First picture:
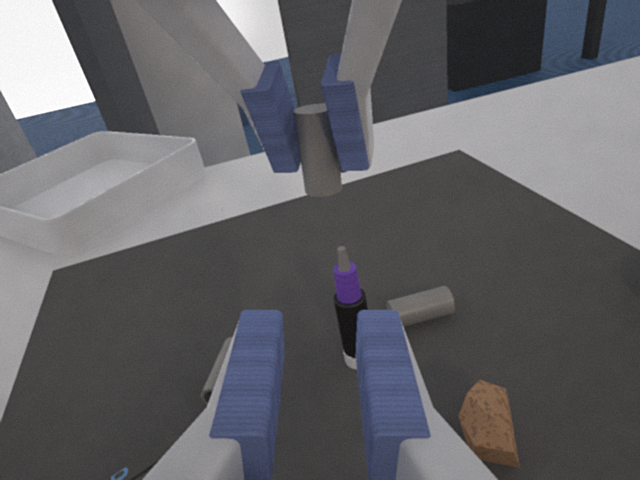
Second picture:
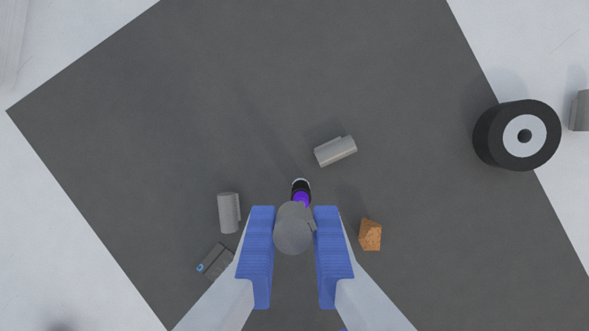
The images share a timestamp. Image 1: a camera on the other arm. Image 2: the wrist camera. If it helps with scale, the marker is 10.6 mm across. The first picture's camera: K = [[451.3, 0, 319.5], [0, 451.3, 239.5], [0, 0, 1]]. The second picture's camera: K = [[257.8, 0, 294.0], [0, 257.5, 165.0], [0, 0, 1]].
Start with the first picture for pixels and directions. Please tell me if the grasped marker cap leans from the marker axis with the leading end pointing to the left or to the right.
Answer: left
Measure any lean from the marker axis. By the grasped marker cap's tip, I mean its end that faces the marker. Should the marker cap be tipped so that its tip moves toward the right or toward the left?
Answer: Its tip should move toward the right.
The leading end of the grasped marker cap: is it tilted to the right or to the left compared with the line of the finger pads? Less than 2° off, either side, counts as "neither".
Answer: neither
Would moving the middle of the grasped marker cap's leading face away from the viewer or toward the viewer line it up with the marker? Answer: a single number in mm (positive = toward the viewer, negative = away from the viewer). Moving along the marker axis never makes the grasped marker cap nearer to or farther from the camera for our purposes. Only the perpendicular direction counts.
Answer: 5.7
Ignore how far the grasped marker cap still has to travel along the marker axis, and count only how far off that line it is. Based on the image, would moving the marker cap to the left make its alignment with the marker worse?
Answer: Yes
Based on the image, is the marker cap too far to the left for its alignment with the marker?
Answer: Yes
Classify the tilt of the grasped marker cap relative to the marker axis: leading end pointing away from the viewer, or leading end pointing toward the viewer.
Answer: toward
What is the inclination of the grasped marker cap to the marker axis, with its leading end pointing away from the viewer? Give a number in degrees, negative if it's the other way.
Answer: -4
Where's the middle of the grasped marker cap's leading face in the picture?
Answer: (323, 189)
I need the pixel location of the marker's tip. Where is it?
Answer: (341, 248)
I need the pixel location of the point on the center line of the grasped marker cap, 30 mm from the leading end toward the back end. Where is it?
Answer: (314, 111)
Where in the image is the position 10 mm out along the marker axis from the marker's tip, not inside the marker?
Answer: (337, 227)
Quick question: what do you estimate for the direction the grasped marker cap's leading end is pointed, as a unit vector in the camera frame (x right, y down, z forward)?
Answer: [0.11, 0.87, 0.48]
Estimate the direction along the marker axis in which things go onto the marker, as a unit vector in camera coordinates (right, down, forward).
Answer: [0.16, 0.83, 0.54]
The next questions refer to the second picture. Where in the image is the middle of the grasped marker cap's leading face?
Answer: (292, 215)
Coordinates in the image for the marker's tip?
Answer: (301, 209)
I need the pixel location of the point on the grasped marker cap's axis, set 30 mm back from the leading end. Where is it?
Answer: (292, 235)
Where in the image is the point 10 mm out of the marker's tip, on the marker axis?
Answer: (301, 215)
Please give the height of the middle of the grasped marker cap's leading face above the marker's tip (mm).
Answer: 24.4 mm
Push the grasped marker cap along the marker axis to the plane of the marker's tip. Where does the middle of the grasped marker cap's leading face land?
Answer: (293, 201)
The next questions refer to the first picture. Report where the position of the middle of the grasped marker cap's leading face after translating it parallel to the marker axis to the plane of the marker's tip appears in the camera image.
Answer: (332, 242)
